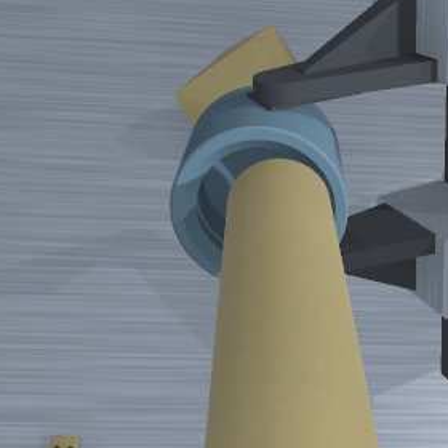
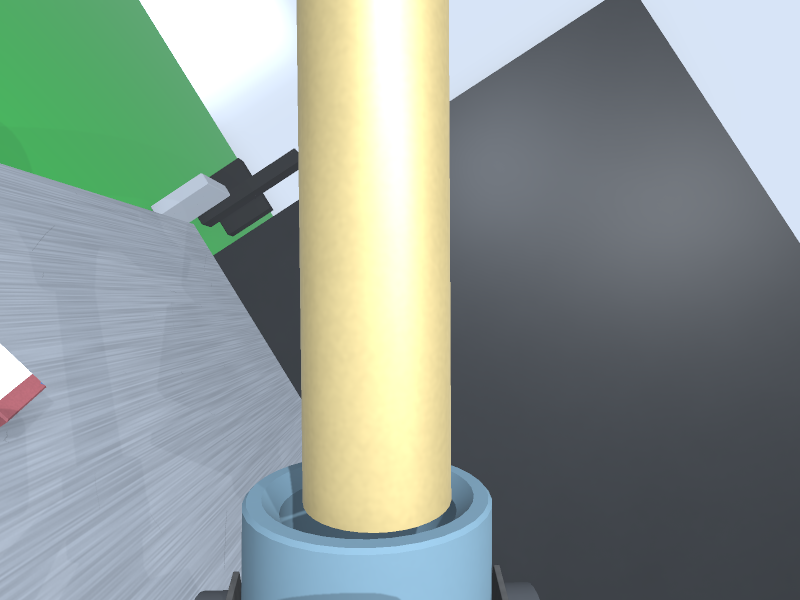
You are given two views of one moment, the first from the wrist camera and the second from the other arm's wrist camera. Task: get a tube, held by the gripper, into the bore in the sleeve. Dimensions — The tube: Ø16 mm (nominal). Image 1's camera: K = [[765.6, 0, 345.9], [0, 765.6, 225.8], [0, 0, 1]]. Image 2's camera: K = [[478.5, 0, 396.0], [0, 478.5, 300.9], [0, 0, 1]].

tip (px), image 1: [279, 206]
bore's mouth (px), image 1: [259, 212]
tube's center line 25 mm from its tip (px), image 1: [283, 288]
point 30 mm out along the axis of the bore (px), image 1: [250, 314]
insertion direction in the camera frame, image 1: [-0.06, -0.43, 0.90]
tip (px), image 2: [377, 495]
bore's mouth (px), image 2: [368, 489]
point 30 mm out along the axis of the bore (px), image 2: [370, 229]
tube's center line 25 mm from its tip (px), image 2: [375, 265]
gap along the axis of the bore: 0.5 mm
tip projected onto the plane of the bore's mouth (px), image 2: [377, 499]
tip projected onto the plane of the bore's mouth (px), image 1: [279, 205]
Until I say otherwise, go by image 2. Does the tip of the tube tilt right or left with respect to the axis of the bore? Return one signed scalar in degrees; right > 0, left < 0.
0.8
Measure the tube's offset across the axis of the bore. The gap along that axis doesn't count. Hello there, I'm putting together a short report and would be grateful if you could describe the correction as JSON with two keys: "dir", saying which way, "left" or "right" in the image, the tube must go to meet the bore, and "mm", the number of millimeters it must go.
{"dir": "left", "mm": 1.0}
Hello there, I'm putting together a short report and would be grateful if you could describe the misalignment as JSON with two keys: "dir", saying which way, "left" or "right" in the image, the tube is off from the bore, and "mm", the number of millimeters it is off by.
{"dir": "right", "mm": 1.0}
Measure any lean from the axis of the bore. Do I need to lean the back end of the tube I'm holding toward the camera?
No.
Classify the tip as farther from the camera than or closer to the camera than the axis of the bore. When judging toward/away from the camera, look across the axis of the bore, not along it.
closer
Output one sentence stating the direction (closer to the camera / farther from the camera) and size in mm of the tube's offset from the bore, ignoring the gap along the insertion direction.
The tube is 3.1 mm closer to the camera.
